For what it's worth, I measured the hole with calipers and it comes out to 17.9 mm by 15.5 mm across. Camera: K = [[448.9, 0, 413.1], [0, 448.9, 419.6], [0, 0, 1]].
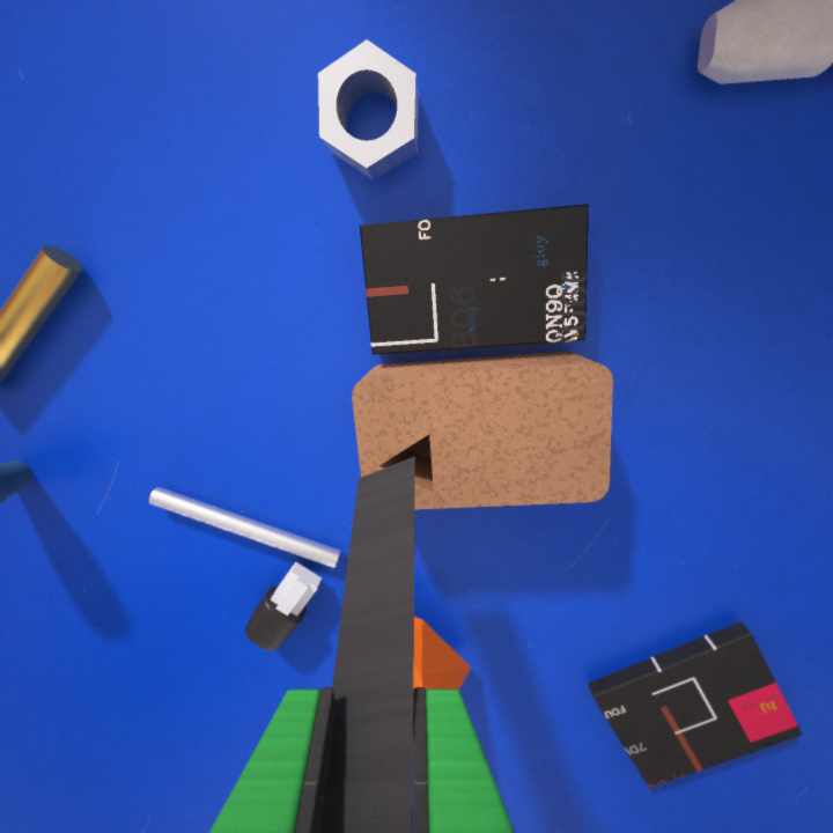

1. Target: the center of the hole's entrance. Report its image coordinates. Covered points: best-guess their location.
(413, 464)

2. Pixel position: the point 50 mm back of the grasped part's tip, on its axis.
(386, 688)

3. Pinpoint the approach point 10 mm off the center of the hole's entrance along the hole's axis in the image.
(411, 477)

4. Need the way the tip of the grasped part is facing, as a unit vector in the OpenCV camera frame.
[0.01, -0.68, 0.74]

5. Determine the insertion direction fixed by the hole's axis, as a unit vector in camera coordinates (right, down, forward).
[0.07, -0.26, 0.96]

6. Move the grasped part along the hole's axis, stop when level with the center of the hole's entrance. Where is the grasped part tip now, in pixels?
(399, 464)

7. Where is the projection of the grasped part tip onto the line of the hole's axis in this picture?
(411, 478)

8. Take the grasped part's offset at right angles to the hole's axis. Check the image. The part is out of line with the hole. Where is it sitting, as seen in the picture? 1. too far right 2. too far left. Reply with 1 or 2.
2

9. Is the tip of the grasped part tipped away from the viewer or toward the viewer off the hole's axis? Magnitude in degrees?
Toward, 26 deg

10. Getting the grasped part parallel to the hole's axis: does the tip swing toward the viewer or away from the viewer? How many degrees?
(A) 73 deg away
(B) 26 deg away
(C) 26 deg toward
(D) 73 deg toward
B

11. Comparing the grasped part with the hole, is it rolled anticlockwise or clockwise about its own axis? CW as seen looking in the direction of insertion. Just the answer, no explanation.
Clockwise

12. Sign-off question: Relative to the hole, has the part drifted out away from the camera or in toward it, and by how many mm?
Out away from the camera, 1.0 mm

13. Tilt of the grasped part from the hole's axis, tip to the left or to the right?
Left

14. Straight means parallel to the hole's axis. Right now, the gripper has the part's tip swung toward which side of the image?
Left
